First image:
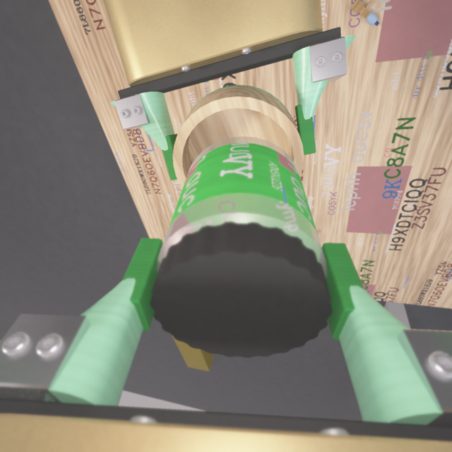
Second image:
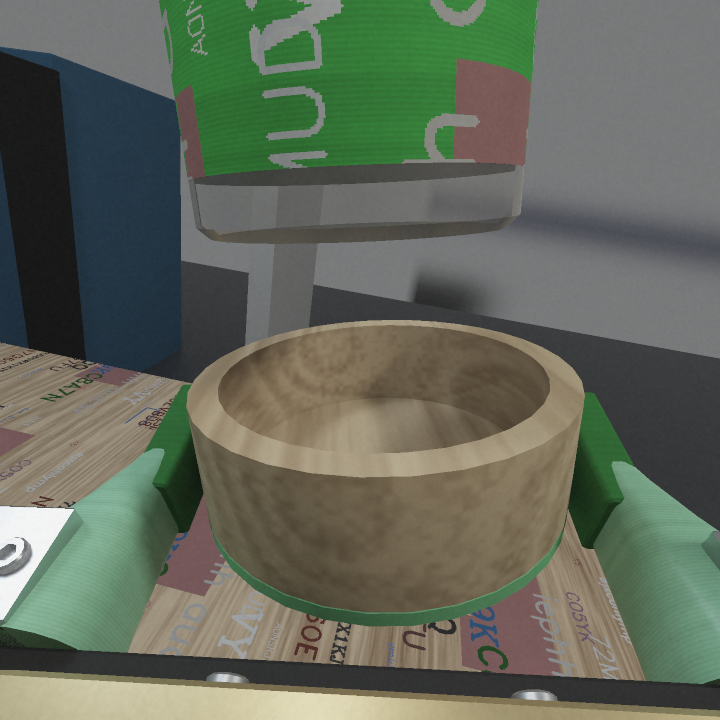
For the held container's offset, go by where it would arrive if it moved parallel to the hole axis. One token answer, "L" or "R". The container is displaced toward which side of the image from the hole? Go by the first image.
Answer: R

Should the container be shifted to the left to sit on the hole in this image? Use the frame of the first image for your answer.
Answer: Yes

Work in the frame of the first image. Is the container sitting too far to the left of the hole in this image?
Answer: No
